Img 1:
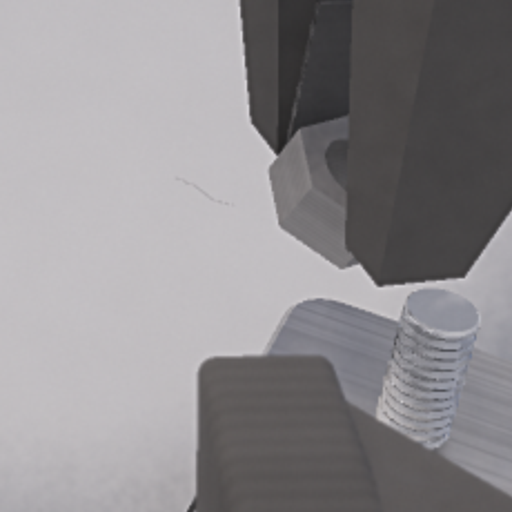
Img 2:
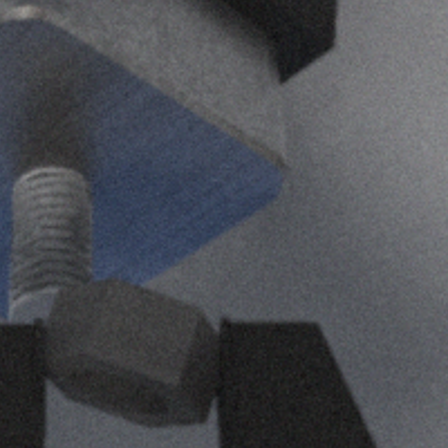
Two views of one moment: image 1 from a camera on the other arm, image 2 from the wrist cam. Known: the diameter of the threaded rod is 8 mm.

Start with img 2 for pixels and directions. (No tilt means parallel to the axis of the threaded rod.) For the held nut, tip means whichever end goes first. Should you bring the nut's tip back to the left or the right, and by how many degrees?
The left, 18.8°
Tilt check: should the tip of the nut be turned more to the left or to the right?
left
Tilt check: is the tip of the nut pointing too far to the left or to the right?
right
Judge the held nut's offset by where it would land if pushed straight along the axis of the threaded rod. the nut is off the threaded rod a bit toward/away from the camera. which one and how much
toward, 10.7 mm
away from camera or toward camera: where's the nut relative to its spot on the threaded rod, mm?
toward camera, 10.7 mm
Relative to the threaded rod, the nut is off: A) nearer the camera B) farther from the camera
A
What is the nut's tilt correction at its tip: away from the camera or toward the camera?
The tip needs 13.0° away from the camera.
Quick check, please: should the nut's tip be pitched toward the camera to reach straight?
No
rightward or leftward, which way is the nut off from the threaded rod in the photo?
rightward
